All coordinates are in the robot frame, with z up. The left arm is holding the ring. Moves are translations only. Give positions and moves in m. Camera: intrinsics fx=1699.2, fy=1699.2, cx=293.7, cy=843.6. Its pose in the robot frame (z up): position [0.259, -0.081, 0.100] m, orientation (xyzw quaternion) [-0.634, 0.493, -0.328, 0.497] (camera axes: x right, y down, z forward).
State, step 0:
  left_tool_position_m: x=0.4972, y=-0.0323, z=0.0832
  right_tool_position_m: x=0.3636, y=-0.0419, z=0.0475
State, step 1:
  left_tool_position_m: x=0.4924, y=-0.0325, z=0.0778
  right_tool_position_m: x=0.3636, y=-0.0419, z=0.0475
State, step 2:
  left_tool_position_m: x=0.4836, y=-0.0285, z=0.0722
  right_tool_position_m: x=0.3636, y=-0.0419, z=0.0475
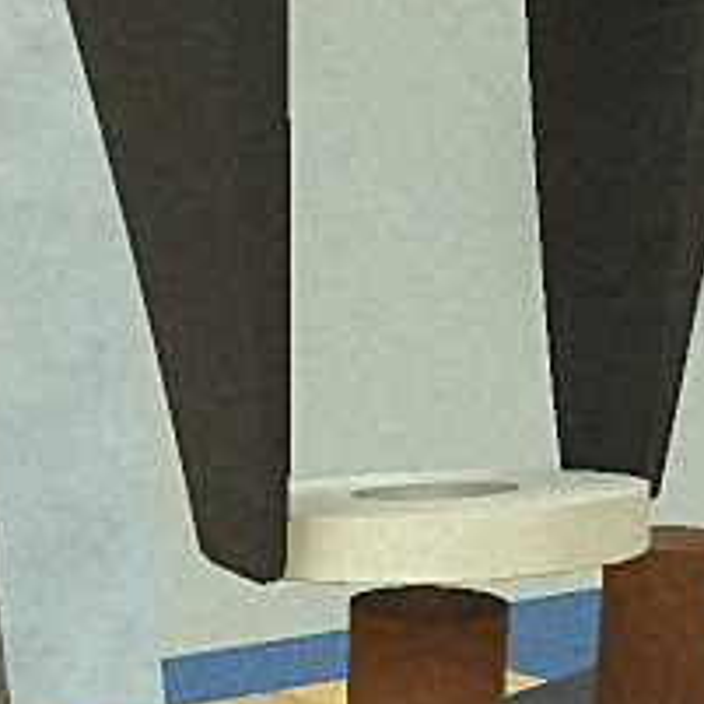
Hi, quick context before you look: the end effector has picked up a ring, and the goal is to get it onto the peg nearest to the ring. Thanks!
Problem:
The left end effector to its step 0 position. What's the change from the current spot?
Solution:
x=0.0136, y=-0.0038, z=0.0110
